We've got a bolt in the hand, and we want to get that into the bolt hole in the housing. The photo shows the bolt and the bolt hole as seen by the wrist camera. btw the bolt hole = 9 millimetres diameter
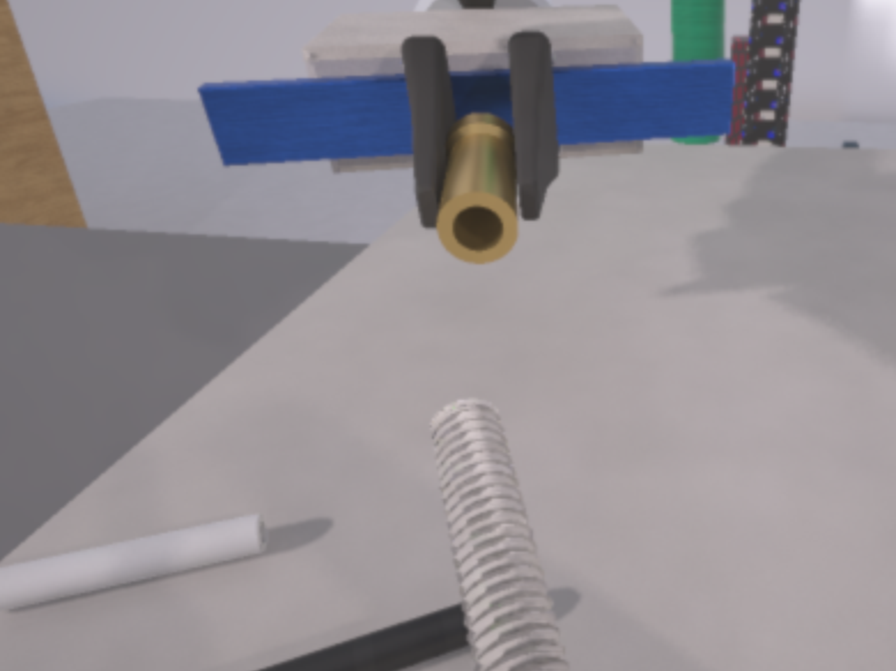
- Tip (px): (464, 420)
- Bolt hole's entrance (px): (478, 228)
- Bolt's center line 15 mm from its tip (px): (490, 532)
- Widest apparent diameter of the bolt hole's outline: 52 px
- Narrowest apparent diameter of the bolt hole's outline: 45 px
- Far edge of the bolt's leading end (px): (462, 442)
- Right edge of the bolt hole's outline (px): (503, 231)
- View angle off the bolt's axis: 50°
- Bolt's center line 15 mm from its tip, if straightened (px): (457, 524)
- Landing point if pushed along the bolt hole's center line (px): (478, 228)
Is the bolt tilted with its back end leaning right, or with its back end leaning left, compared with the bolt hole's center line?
Right
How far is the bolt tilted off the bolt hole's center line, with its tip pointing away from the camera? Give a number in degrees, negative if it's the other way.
-7
